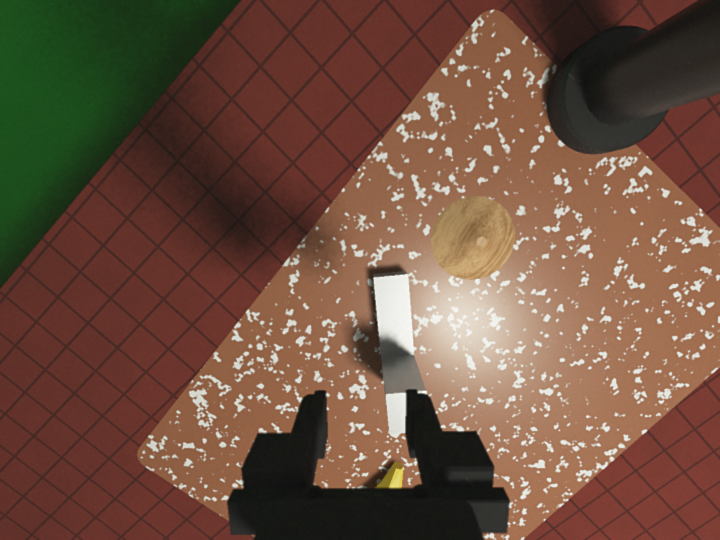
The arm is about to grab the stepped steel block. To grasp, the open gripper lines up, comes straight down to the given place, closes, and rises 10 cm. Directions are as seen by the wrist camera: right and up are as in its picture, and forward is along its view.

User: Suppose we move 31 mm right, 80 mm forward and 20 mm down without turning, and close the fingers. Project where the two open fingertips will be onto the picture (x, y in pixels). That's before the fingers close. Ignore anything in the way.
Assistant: (379, 392) and (431, 391)

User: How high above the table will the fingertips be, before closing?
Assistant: 71 mm

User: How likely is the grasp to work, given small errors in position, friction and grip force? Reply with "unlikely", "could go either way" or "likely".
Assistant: could go either way
